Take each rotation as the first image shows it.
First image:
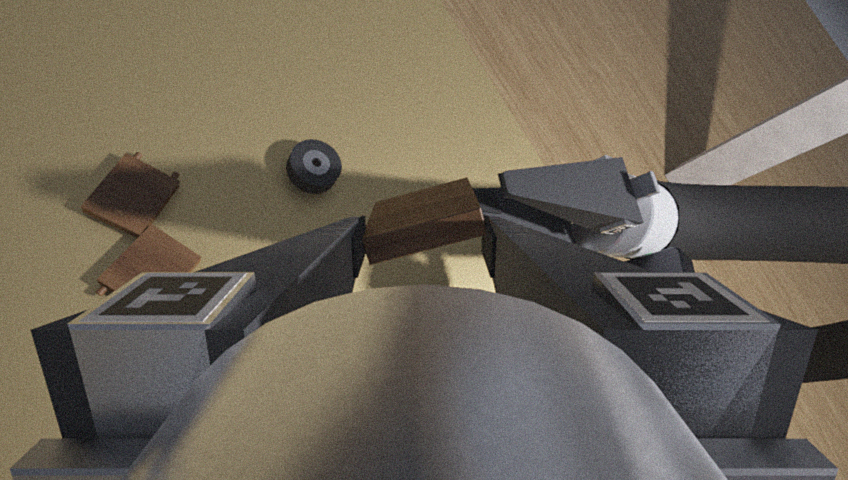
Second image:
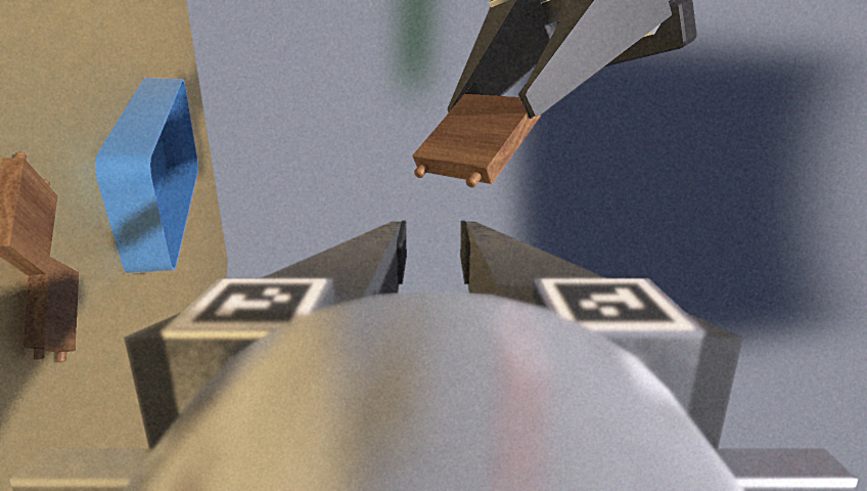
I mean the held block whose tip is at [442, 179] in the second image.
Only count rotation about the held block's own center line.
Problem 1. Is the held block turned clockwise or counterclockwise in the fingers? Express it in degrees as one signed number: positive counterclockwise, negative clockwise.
16

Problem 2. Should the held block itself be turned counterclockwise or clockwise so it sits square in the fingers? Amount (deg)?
clockwise, 16 deg
